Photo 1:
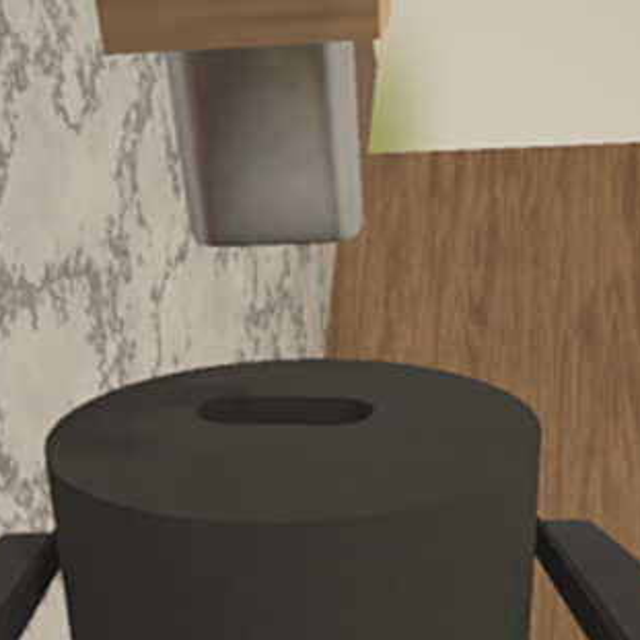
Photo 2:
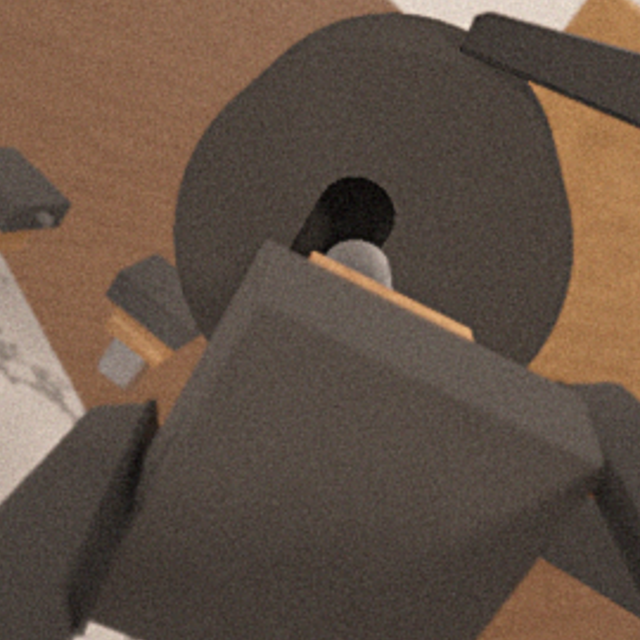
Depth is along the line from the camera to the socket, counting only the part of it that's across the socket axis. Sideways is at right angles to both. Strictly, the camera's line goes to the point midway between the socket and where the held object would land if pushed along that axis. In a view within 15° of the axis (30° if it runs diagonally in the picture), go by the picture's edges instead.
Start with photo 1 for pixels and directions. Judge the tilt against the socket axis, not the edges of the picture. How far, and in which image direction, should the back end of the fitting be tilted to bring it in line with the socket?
3° to the right
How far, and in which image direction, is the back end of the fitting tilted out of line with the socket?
3° to the left
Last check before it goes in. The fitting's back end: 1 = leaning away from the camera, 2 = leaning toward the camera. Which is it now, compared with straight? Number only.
2
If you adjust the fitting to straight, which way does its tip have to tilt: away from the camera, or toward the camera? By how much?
Toward the camera, 9 degrees
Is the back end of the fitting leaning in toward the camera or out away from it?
toward
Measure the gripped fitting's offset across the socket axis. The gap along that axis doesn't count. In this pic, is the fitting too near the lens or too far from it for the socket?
Too near
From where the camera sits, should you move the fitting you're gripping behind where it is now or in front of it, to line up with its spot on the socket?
Behind
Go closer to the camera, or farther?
Farther.
